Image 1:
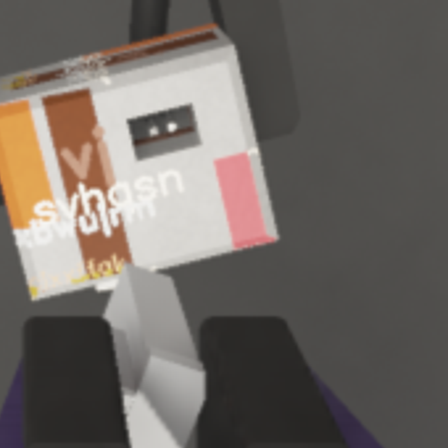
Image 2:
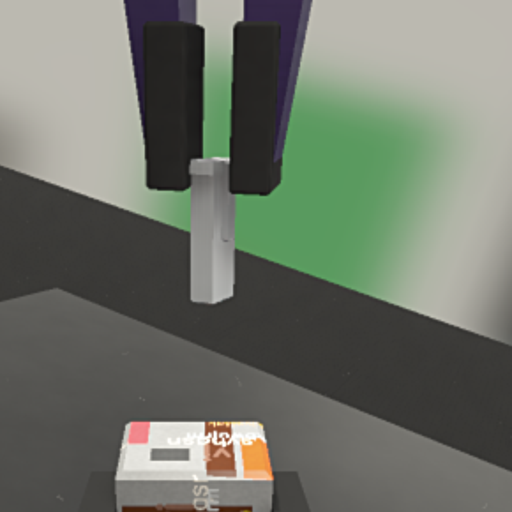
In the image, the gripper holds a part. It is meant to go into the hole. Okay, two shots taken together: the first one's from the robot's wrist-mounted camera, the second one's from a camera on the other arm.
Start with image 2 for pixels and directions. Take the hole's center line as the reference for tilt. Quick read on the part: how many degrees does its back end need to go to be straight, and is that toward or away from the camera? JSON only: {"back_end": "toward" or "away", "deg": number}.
{"back_end": "toward", "deg": 2}
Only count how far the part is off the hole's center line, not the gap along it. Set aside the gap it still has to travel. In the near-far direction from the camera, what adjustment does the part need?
Move it nearer the camera.
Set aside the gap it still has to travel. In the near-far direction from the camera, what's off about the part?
It's too far from the camera.
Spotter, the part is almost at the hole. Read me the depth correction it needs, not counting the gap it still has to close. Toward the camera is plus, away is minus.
+7.9 mm
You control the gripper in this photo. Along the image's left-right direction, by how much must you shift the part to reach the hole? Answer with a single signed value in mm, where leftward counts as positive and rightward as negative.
+7.7 mm
